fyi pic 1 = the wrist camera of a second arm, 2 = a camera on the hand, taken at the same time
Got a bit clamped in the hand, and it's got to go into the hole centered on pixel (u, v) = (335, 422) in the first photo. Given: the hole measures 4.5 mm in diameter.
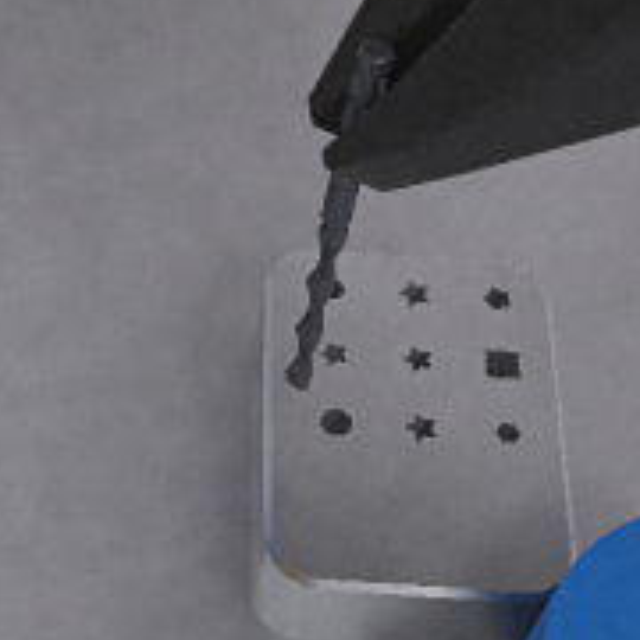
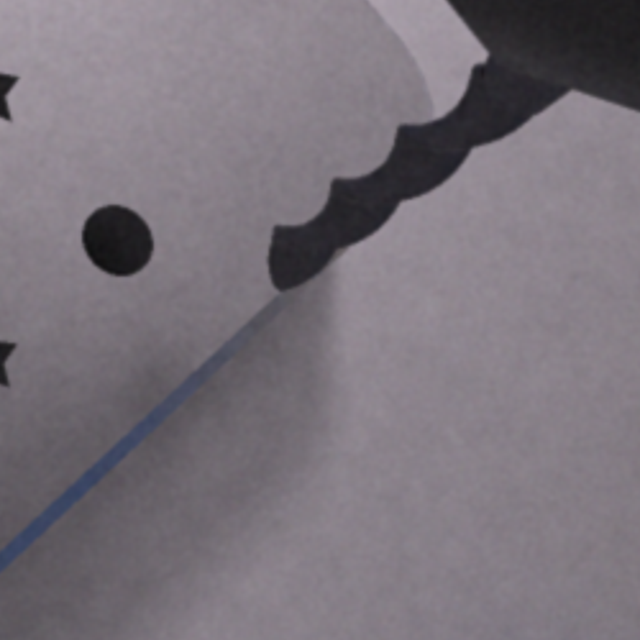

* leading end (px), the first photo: [296, 382]
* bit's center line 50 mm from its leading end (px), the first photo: [364, 99]
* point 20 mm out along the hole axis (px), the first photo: [361, 337]
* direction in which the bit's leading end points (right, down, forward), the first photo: [-0.02, 0.55, 0.84]
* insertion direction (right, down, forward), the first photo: [-0.01, 0.50, 0.86]
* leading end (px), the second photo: [281, 261]
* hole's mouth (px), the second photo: [117, 240]
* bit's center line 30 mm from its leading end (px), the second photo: [503, 91]
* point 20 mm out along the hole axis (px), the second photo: [240, 127]
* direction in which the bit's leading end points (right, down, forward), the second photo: [-0.42, 0.18, 0.89]
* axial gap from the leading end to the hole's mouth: 11.0 mm
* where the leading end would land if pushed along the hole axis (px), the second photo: [212, 314]
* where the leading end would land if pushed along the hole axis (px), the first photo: [284, 427]
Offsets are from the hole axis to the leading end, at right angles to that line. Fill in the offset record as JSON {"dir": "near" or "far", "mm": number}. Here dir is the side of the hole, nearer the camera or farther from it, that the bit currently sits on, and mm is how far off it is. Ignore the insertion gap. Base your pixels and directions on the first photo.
{"dir": "near", "mm": 3.0}
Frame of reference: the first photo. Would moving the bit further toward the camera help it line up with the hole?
No
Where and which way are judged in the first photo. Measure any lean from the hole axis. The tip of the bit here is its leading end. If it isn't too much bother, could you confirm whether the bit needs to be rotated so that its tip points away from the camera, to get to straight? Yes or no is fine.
Yes
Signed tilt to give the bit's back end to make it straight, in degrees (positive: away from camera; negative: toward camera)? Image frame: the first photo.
-3°
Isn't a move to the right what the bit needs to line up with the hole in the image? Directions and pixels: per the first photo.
Yes
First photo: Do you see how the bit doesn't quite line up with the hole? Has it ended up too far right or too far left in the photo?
It's ended up too far left.
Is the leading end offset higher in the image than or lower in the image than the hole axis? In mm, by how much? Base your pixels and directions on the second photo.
lower, 3.7 mm
